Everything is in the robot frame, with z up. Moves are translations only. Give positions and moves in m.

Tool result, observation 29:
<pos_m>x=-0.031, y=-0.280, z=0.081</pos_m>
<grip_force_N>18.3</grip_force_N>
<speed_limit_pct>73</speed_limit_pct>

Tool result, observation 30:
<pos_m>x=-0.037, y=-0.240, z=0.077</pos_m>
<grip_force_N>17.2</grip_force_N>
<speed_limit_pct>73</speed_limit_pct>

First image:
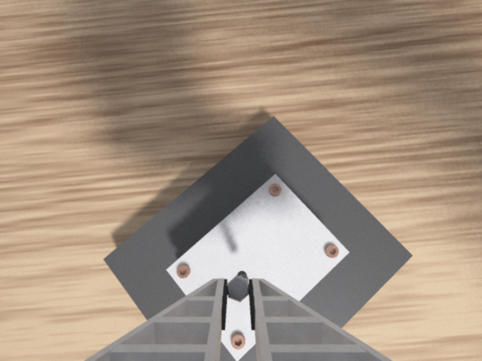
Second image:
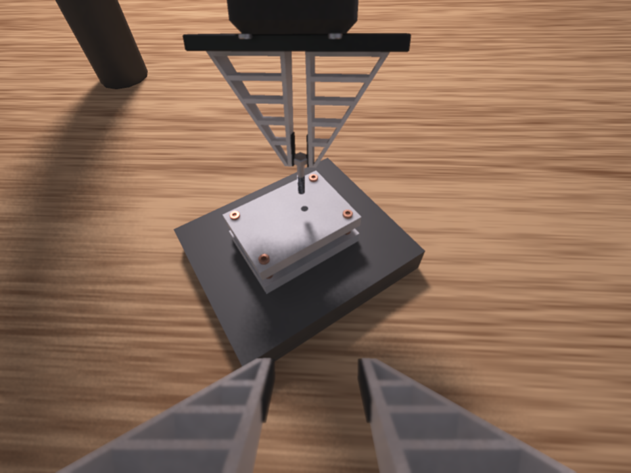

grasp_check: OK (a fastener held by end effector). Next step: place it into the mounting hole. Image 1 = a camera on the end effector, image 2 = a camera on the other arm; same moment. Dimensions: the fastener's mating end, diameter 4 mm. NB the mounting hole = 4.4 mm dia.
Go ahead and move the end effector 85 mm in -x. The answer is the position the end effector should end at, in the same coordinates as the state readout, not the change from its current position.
x=-0.122, y=-0.240, z=0.077
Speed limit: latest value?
73%
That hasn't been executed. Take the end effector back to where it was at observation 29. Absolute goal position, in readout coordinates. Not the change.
x=-0.031, y=-0.280, z=0.081
